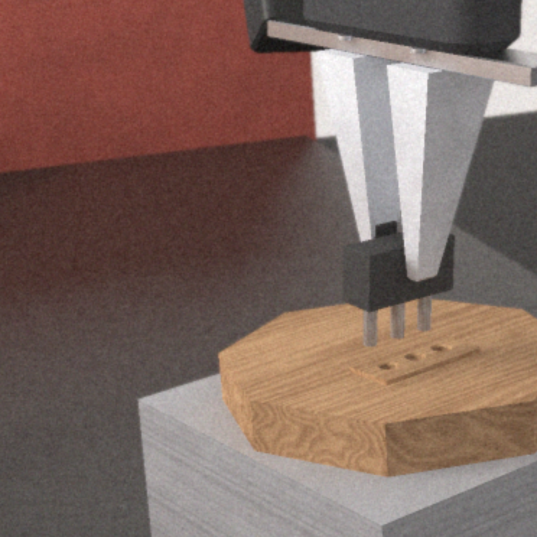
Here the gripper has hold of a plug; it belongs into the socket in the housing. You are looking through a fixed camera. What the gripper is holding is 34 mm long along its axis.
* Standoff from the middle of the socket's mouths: 9.4 mm
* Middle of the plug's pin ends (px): x=397, y=336
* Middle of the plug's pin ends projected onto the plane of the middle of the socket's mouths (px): x=398, y=362
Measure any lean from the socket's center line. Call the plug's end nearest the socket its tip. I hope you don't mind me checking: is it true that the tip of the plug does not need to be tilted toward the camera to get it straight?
No
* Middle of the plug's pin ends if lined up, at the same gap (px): x=413, y=330
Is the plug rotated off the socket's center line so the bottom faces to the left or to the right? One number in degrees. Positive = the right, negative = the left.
-4
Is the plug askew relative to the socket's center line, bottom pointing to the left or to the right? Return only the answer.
Left
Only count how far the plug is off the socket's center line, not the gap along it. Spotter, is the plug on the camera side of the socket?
Yes
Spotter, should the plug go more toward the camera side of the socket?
No
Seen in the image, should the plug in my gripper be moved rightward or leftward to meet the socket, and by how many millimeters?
Rightward, 5.6 mm
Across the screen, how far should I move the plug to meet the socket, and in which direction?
5.6 mm to the right
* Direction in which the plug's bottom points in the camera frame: [0.03, 0.96, 0.27]
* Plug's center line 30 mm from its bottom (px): x=399, y=251
